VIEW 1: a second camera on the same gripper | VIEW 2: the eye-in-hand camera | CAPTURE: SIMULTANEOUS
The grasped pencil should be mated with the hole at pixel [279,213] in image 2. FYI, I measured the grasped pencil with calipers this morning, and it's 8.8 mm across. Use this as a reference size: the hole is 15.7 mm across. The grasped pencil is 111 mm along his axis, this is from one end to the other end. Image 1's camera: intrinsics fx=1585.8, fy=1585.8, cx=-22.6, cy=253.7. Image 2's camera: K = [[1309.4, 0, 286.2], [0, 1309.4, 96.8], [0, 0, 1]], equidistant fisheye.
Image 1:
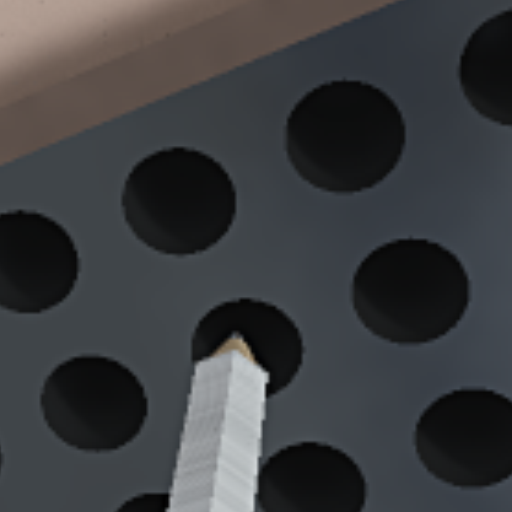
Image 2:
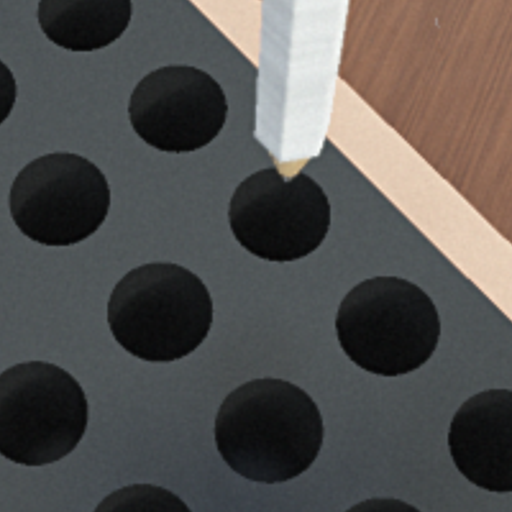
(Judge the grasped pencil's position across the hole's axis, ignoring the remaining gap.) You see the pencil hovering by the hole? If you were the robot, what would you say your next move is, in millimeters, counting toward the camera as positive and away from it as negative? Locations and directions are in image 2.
-10.2 mm
